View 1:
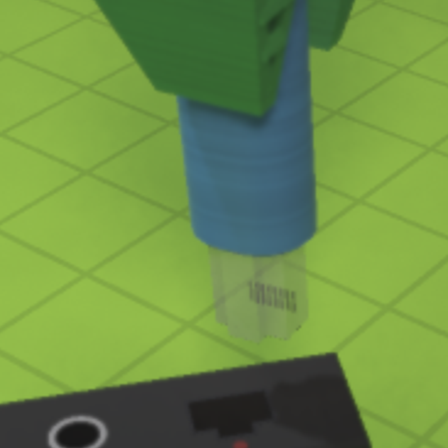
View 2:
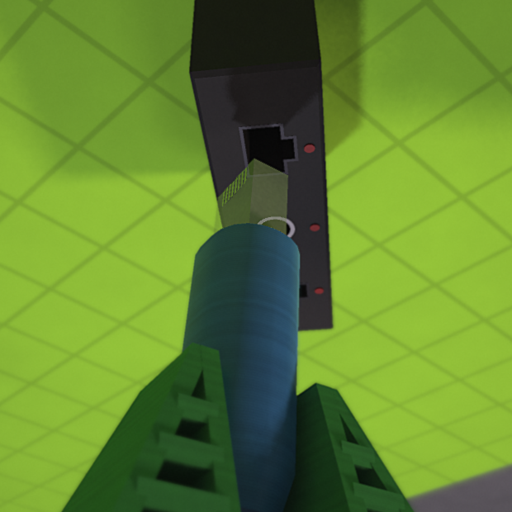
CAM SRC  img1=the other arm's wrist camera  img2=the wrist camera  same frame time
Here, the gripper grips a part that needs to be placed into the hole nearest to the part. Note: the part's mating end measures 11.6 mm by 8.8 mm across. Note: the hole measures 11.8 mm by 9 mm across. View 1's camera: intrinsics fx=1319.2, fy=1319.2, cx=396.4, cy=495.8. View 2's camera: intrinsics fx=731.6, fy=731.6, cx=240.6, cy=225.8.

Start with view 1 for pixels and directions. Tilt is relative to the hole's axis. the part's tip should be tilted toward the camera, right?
no
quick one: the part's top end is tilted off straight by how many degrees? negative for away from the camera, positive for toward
-3.9°
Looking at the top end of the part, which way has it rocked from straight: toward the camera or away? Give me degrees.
Away from the camera, 3.9°
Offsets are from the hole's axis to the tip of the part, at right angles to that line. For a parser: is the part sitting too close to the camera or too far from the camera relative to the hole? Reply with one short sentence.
It is too far from the camera.
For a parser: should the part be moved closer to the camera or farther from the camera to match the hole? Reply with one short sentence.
It should be moved closer to the camera.
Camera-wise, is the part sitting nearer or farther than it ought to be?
farther
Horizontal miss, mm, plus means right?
5.8 mm
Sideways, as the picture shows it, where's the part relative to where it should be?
Too far right
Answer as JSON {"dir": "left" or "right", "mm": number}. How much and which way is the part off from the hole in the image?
{"dir": "right", "mm": 5.8}
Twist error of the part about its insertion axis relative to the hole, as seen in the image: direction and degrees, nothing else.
clockwise 39.0°
